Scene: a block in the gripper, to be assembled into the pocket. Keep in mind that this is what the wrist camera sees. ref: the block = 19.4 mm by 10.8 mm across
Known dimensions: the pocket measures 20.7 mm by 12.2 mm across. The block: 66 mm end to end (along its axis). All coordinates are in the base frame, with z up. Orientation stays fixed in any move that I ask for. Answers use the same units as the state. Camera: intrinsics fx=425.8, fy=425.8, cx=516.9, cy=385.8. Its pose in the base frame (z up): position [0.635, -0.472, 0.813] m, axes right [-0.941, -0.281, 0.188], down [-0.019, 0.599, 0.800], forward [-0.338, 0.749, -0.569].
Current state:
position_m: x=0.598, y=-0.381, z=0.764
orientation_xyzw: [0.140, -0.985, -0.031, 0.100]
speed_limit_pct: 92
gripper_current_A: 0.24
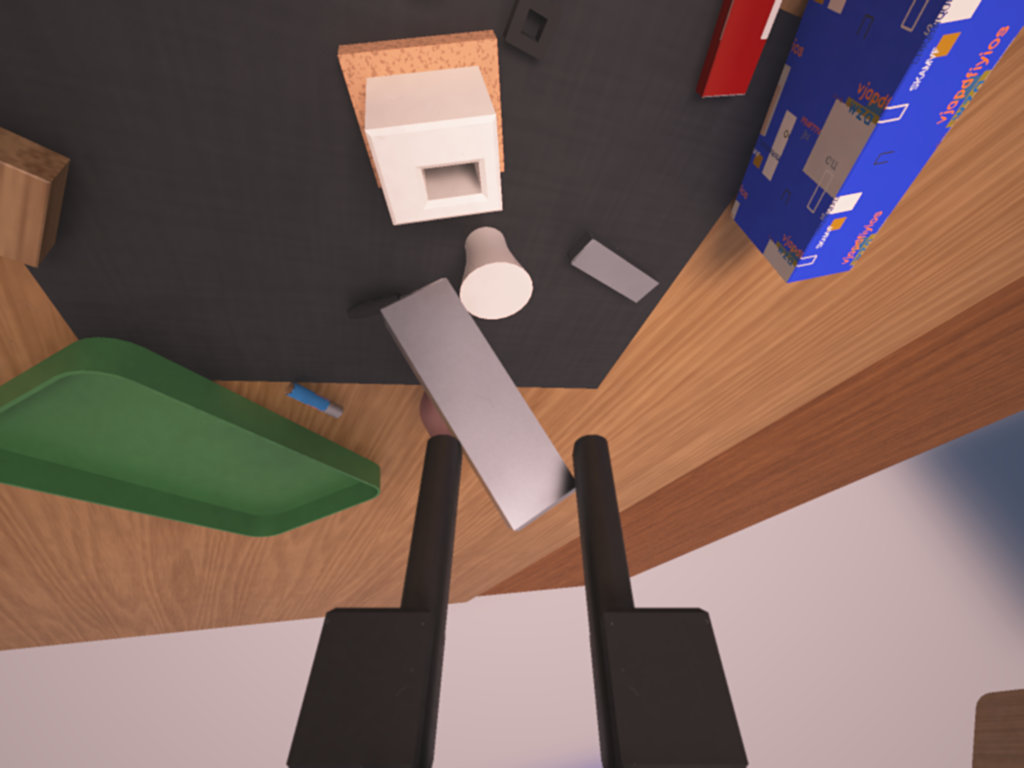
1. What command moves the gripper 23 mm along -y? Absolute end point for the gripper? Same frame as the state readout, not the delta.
x=0.598, y=-0.404, z=0.764

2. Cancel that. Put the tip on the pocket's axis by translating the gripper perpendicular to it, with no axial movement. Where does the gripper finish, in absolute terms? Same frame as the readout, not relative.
x=0.581, y=-0.383, z=0.764
